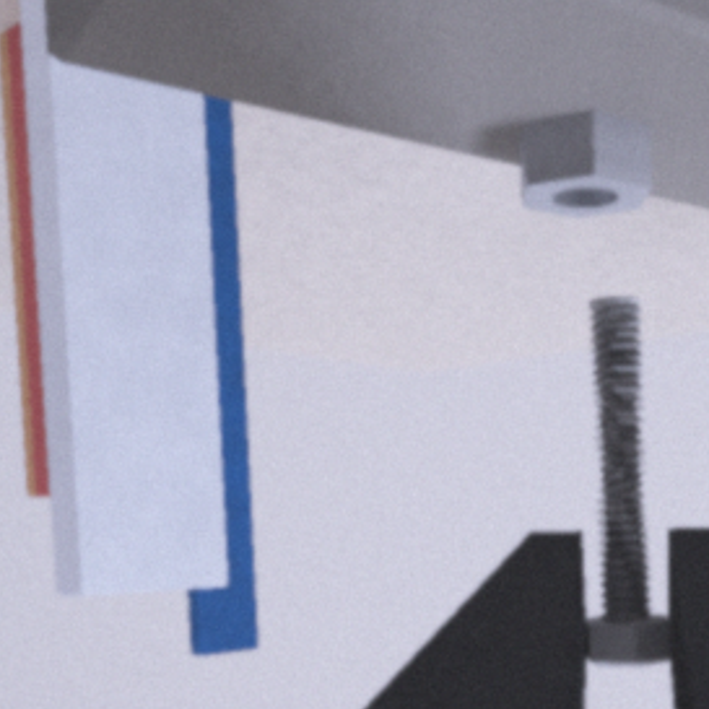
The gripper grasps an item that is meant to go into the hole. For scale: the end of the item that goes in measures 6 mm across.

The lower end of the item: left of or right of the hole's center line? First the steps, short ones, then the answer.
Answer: Leading end at [615, 299], hole at [585, 198]
Gap along the axis ≈ 8.4 mm
Pushed straight in, it lands at [613, 220]
Its miss has a component of 27.3 px right
Scale that way ≈ 9.58 px/mm
Offset = 27.3 / 9.58 = 2.8 mm
Answer: right
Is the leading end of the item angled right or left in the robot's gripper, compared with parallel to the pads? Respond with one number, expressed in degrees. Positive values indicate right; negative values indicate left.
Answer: -1
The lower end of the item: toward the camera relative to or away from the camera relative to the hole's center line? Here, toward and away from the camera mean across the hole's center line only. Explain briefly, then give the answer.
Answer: Leading end at [615, 299], hole at [585, 198]
Gap along the axis ≈ 8.4 mm
Pushed straight in, it lands at [613, 220]
Its miss has a component of 22.7 px away from the camera
Scale that way ≈ 2.84 px/mm
Offset = 22.7 / 2.84 = 8.0 mm
Answer: away
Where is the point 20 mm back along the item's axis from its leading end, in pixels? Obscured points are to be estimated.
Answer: [621, 485]
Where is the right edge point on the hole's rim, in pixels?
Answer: [618, 197]
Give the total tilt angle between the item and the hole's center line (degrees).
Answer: 3
